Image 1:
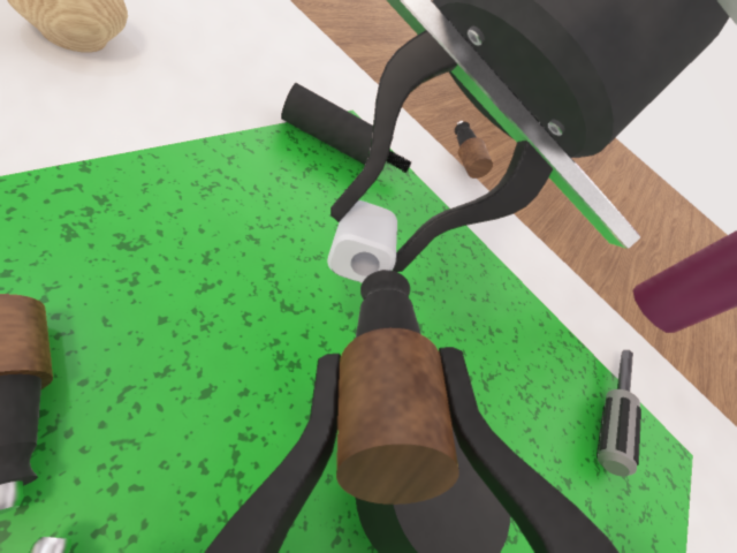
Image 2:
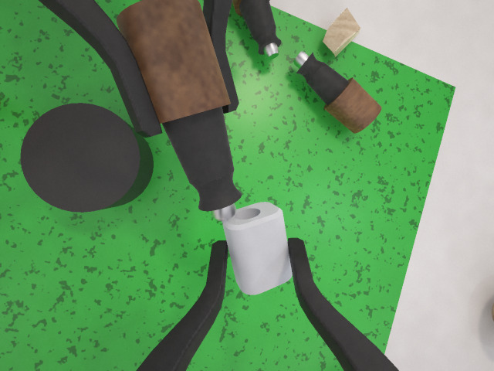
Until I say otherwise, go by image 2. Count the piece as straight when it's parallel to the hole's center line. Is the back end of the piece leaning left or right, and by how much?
Left, 5°
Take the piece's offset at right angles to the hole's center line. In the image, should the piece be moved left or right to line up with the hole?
Right
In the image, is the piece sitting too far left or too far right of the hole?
Left
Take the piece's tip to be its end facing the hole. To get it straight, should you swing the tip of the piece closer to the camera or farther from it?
closer
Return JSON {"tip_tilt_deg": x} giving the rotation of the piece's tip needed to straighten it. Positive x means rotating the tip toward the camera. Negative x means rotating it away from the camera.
{"tip_tilt_deg": 2}
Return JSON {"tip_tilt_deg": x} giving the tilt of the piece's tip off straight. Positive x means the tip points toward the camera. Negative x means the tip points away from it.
{"tip_tilt_deg": -2}
